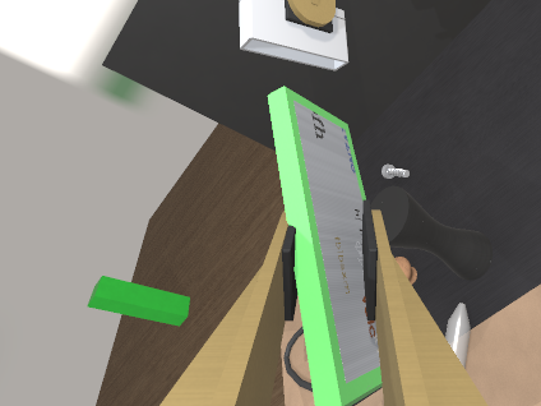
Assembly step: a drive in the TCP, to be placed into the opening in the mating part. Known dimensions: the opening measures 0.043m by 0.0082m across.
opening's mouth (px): [297, 55]
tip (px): [311, 108]
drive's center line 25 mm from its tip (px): [324, 169]
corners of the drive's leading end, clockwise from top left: [271, 92], [283, 86], [343, 122], [333, 126]
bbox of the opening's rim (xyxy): [243, 39, 345, 69]
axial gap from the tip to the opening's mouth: 25.5 mm
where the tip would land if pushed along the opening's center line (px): [307, 47]
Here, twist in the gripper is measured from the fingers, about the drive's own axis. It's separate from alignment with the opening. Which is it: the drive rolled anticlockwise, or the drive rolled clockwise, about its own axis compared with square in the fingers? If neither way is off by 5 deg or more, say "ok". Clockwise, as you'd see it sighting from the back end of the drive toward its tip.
anticlockwise
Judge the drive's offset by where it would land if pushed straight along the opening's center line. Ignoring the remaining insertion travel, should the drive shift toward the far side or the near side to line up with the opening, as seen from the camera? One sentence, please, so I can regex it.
It should shift toward the far side.
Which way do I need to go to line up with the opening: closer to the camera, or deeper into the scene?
Deeper into the scene.
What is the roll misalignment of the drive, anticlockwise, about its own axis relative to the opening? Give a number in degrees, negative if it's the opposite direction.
-25
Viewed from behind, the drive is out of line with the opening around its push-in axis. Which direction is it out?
Clockwise
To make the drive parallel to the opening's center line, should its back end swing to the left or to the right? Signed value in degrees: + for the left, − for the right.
7
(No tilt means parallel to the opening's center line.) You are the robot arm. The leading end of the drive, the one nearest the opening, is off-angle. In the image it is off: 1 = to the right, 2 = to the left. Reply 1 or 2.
2
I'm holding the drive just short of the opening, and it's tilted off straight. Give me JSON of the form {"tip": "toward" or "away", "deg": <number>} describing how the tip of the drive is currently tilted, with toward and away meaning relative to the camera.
{"tip": "away", "deg": 11}
